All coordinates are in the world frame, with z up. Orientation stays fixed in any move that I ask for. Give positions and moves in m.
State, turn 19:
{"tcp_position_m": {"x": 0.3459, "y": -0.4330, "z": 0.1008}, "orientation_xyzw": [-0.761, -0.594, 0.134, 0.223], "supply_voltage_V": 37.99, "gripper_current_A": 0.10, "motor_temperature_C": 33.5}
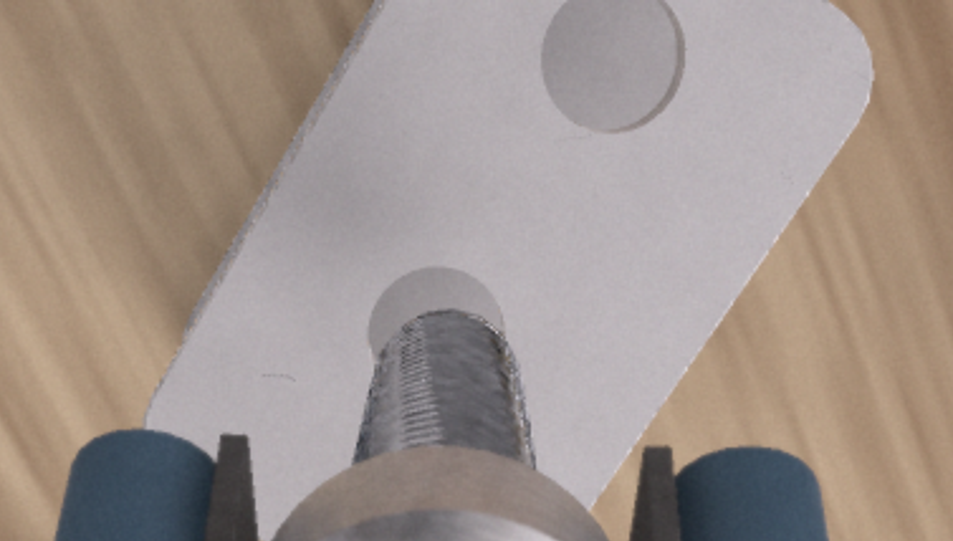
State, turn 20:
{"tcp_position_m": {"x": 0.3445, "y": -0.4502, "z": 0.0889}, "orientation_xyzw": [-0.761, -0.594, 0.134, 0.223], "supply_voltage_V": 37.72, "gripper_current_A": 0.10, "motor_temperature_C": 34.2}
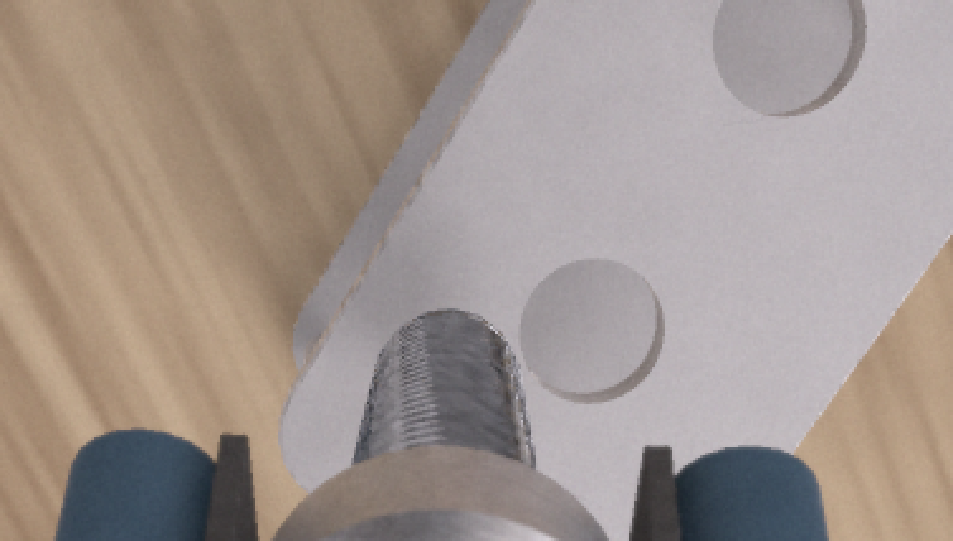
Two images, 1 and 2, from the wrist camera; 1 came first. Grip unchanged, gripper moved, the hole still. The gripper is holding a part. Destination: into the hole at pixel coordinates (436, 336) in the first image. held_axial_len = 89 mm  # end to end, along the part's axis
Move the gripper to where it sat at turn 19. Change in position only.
{"x": 0.0014, "y": 0.0172, "z": 0.0119}
